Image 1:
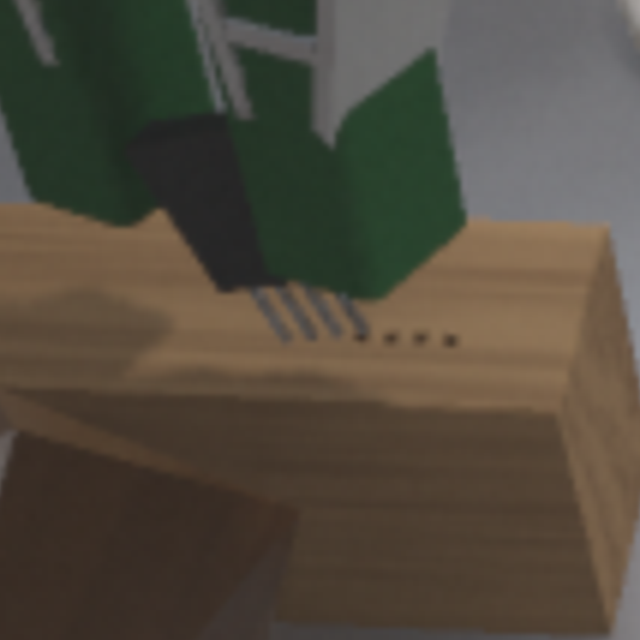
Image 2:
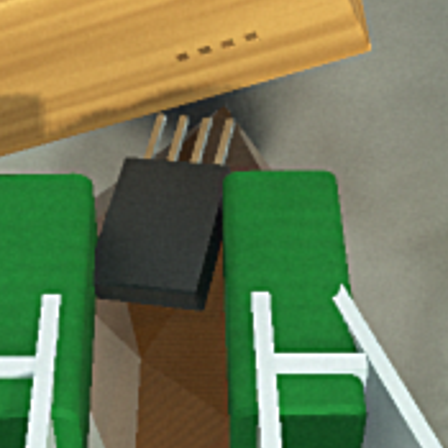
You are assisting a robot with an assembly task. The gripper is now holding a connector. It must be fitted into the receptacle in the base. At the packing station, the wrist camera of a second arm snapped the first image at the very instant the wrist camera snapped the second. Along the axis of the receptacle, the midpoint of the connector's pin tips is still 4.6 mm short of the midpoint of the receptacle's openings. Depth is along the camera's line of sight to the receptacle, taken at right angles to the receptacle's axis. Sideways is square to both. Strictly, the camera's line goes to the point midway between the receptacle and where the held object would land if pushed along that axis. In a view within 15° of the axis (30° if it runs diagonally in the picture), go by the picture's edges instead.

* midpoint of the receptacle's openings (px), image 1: (404, 338)
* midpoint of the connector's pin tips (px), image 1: (326, 335)
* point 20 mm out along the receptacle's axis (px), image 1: (348, 151)
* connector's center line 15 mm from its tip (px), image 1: (230, 188)
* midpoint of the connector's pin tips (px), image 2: (196, 118)
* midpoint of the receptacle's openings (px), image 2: (216, 48)
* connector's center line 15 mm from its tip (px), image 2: (159, 242)
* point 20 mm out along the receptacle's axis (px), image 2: (231, 214)
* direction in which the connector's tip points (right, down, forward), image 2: [0.25, -0.75, 0.61]
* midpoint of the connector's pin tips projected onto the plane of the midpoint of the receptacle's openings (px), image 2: (193, 84)
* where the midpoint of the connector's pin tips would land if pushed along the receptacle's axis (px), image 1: (339, 375)

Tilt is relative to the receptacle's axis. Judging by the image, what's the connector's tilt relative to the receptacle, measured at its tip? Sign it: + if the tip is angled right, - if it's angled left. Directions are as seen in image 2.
17°

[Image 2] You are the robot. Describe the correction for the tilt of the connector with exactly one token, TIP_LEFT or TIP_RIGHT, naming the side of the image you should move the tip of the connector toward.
TIP_LEFT

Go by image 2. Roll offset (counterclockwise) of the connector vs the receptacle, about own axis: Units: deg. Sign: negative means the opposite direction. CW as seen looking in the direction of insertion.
-8

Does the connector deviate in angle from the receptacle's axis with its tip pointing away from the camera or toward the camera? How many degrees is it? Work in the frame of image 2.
toward, 1°

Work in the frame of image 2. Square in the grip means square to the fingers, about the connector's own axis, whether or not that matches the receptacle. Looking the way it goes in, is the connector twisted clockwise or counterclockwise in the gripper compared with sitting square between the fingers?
It's twisted counterclockwise in the gripper.

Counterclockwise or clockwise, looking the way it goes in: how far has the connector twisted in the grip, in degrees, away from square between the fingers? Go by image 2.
counterclockwise, 13 degrees

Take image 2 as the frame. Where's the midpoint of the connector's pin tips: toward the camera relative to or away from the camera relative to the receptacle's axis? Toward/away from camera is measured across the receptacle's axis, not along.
away

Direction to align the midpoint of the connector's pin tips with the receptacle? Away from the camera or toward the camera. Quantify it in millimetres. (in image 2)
toward, 5.8 mm

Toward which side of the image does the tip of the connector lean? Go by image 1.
Right
